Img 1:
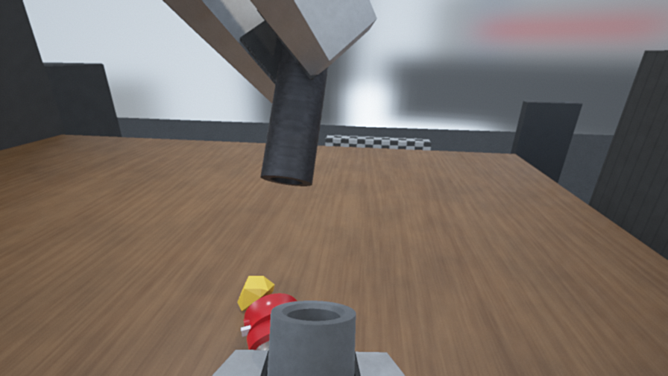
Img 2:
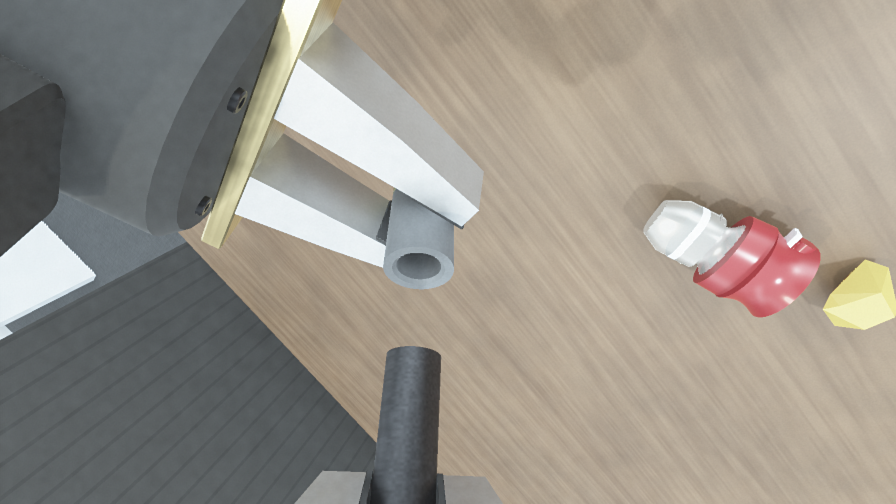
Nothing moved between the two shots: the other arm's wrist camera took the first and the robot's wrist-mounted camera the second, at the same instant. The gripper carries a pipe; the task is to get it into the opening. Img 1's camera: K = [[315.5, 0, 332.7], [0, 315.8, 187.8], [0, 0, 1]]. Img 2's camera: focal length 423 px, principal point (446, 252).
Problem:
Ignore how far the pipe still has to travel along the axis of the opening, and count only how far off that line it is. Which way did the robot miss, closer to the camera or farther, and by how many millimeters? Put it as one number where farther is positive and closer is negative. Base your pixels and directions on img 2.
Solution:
-7.7 mm

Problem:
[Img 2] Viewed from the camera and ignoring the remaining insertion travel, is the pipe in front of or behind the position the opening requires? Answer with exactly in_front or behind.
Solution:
in_front

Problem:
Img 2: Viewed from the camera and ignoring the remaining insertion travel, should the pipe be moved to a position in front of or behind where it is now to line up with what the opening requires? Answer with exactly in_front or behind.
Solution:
behind

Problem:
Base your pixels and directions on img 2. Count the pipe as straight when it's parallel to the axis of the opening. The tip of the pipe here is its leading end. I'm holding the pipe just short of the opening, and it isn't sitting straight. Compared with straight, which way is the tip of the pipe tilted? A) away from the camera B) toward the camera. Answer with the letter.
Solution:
B

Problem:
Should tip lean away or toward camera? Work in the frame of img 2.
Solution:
away
